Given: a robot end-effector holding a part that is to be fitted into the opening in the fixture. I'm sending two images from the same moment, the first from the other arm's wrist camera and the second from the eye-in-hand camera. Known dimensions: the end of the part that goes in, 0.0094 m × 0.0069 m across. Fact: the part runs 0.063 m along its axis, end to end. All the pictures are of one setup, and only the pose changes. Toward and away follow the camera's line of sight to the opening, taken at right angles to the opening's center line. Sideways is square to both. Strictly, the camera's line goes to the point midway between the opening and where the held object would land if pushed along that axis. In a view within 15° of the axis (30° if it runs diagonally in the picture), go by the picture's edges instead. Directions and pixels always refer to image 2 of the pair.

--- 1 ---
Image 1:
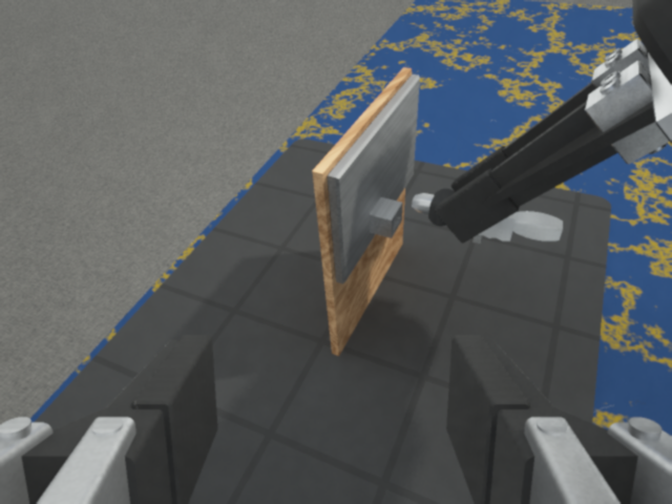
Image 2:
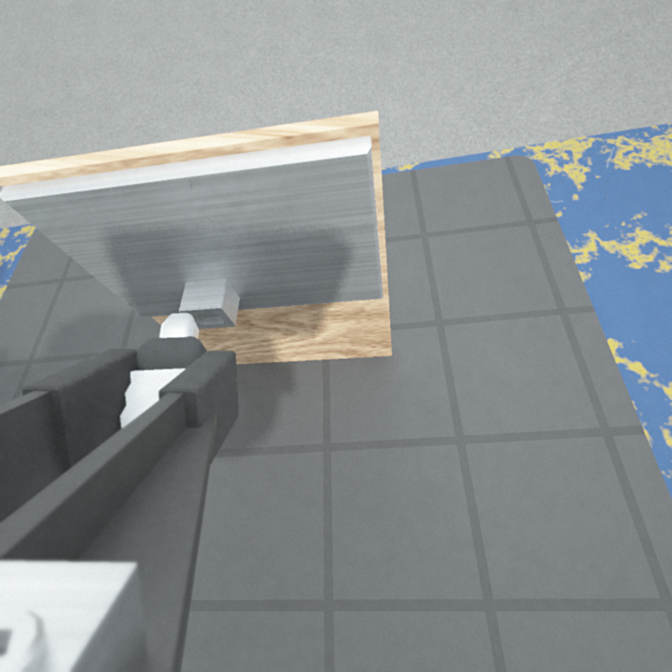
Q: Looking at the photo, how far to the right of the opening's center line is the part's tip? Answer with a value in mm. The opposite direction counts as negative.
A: -7.3
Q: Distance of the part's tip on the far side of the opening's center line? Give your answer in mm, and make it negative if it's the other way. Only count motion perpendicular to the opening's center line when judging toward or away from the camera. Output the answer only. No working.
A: -11.8
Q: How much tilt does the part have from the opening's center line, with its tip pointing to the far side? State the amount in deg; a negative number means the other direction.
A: +2
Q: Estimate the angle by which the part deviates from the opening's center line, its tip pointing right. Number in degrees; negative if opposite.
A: -4
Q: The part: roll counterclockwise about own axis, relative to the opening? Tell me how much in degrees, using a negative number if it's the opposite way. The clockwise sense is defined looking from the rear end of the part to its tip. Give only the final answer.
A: -10
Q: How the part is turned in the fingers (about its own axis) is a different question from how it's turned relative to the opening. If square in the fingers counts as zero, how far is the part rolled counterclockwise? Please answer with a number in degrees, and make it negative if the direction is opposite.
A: 0

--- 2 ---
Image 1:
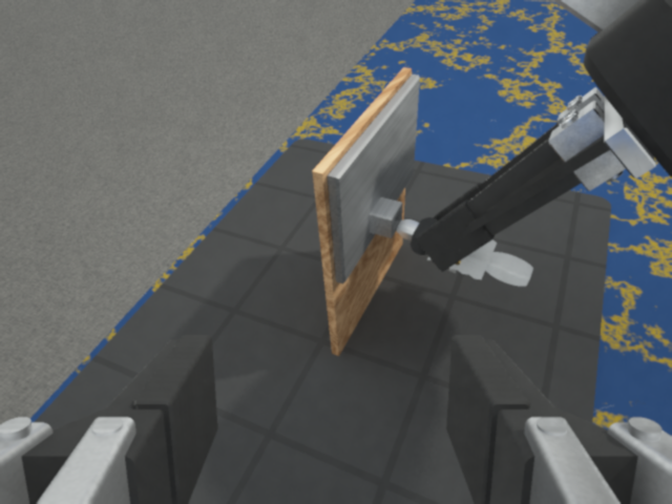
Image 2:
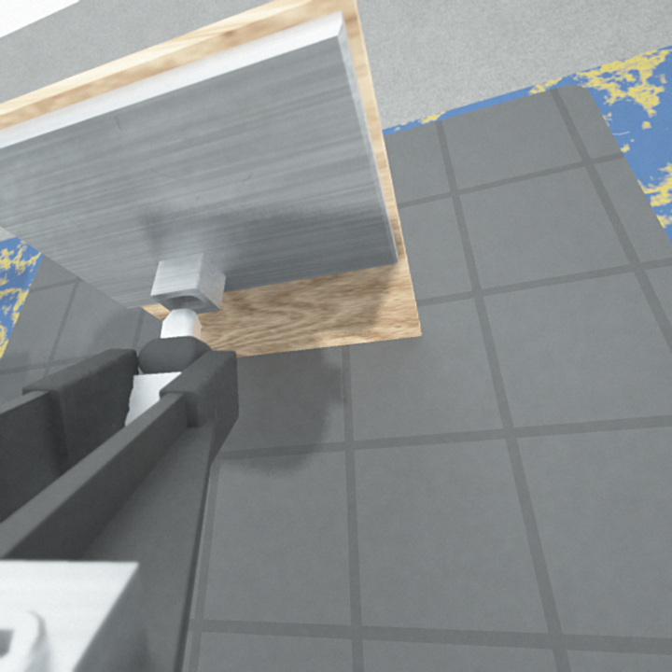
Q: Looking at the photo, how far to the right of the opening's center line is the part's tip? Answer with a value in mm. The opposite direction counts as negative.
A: -0.2
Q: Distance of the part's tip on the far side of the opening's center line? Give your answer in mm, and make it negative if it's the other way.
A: +2.1
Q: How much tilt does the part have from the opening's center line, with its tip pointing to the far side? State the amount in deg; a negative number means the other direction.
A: -6
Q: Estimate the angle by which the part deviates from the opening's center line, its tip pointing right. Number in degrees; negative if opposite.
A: -4
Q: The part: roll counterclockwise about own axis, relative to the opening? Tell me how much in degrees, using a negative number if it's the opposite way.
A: -2
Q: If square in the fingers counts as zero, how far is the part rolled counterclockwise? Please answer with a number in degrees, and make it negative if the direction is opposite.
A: +15

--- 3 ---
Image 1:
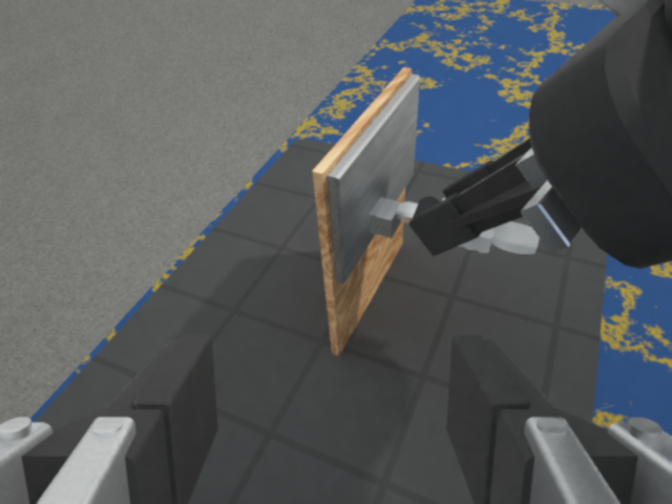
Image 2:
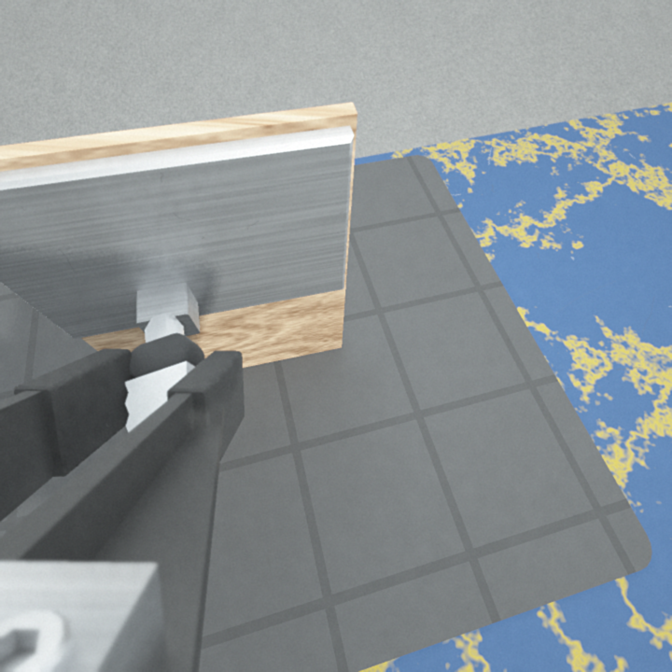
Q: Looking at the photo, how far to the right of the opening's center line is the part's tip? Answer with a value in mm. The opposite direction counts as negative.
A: -1.6
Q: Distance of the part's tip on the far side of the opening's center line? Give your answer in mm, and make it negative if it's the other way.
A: -6.1
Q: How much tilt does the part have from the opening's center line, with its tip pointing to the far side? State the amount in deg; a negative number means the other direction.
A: 0
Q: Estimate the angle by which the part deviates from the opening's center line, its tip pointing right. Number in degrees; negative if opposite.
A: -3
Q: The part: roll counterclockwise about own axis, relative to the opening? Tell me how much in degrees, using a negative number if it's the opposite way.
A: +12
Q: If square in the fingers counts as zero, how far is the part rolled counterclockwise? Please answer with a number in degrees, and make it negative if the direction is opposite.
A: +11
